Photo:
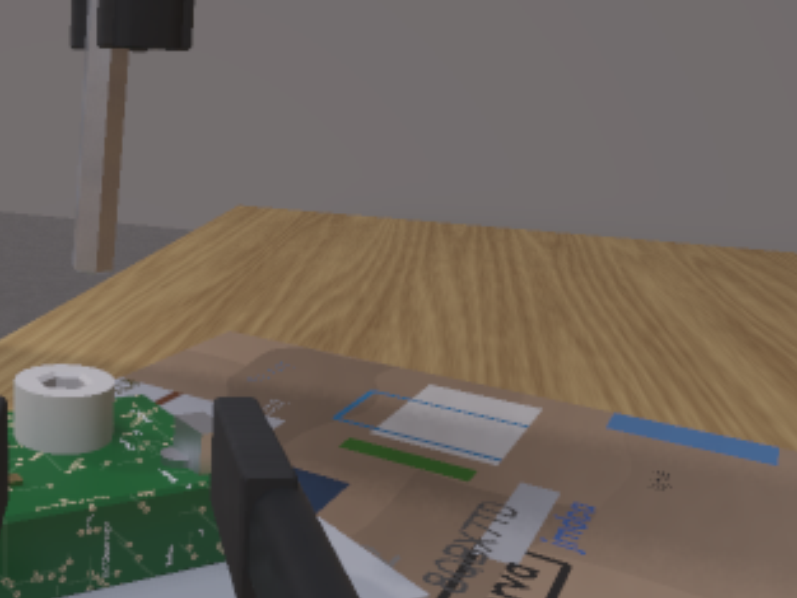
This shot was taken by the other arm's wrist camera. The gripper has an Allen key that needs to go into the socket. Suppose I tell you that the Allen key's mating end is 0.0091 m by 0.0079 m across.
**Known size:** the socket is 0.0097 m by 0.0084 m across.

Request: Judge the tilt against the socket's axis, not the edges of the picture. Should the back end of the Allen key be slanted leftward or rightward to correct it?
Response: It should be slanted leftward.
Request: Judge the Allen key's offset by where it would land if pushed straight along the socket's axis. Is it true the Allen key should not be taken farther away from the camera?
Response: Yes
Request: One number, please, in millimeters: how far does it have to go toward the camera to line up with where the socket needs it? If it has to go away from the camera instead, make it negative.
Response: +13 mm
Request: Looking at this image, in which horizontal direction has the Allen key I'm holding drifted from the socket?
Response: To the right.
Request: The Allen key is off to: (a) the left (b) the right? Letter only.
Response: b
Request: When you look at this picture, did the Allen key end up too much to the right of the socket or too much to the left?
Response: right
